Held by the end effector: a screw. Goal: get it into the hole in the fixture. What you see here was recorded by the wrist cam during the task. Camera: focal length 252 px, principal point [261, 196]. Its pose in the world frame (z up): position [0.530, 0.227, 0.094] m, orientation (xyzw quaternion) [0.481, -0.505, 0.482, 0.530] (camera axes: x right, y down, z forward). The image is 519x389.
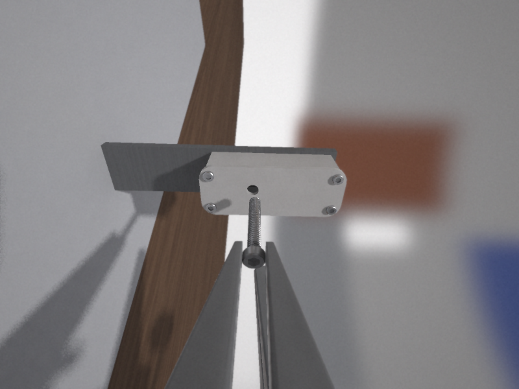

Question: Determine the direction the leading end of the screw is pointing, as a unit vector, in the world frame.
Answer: [0.51, -0.86, 0.00]

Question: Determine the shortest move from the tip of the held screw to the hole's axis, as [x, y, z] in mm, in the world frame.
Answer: [0.2, 0.1, -1.3]

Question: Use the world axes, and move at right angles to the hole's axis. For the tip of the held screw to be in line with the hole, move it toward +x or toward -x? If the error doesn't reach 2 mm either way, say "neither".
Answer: neither

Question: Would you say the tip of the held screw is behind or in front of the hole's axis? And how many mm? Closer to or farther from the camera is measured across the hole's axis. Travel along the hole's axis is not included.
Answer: 0.2 mm behind

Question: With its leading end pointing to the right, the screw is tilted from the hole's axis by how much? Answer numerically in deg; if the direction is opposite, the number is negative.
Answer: 0

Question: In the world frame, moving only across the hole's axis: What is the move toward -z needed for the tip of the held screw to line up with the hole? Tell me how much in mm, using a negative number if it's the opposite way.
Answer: 1.3

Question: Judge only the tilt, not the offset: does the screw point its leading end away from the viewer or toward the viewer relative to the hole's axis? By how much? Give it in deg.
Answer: 3° toward

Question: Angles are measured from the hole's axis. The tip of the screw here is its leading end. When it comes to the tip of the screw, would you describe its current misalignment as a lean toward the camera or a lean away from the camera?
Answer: Toward
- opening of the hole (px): [252, 190]
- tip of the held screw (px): [254, 201]
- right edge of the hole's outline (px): [258, 190]
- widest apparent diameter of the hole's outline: 12 px
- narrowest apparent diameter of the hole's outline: 10 px
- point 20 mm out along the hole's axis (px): [251, 210]
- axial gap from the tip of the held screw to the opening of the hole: 10.9 mm
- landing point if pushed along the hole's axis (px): [255, 190]
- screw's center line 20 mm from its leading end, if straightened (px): [254, 225]
